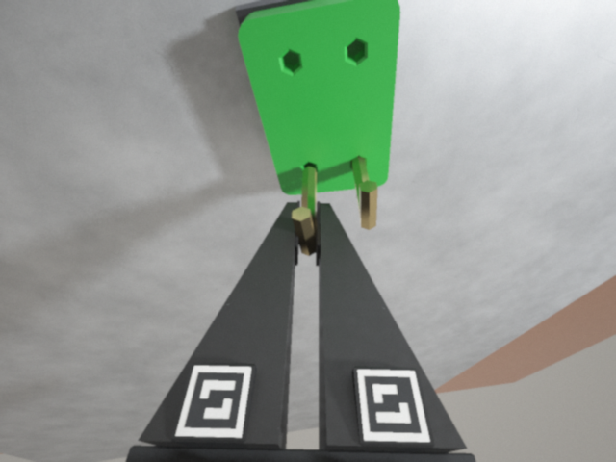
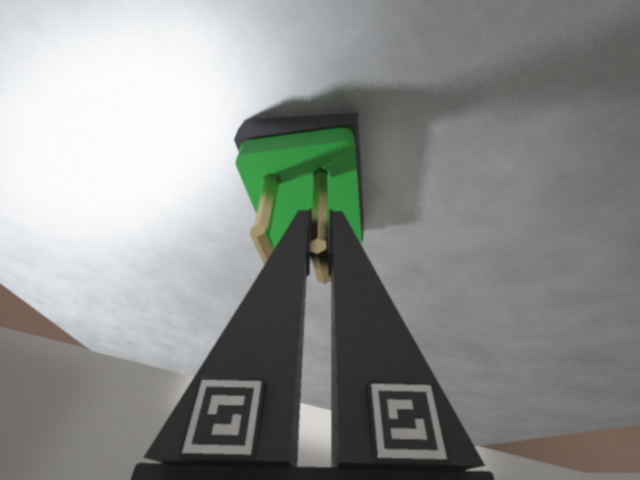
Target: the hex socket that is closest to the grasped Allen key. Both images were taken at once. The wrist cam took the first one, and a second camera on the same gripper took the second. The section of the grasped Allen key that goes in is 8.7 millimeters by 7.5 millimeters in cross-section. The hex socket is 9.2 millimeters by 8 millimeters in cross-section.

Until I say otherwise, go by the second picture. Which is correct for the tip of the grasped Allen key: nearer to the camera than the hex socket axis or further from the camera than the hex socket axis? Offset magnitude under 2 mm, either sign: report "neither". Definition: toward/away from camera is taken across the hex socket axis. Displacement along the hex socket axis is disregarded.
neither
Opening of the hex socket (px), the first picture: (309, 169)
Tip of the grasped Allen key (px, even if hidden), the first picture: (309, 171)
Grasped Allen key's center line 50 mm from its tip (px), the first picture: (308, 234)
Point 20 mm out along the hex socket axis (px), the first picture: (308, 190)
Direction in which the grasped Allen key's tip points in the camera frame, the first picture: [0.02, -0.74, 0.67]
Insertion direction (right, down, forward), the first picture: [0.02, -0.74, 0.67]
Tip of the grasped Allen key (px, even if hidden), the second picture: (320, 177)
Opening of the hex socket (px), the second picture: (321, 174)
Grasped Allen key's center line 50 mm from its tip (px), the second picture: (319, 242)
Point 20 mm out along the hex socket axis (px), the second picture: (320, 196)
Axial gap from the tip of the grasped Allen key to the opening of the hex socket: 0.0028 m
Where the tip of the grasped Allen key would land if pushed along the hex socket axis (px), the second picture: (320, 174)
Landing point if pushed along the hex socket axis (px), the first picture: (309, 169)
